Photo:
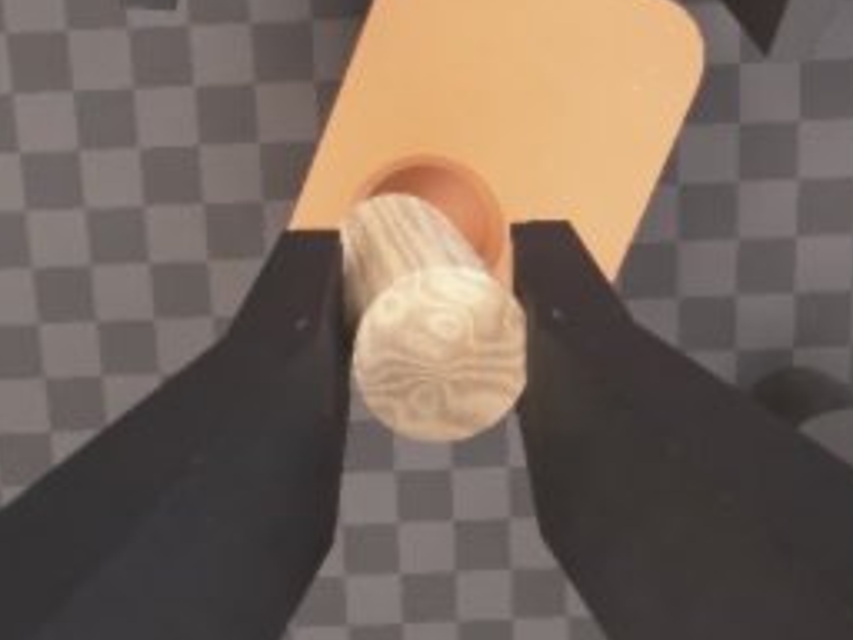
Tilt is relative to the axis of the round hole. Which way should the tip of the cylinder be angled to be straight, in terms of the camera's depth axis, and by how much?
Toward the camera, 4°
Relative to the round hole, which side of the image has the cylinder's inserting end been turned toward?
Left
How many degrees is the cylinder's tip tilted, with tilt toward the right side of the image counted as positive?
-8°
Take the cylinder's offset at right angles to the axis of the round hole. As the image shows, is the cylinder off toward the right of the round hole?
No
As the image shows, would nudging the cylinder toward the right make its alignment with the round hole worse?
No
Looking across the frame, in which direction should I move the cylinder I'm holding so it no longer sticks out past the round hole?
To the right.
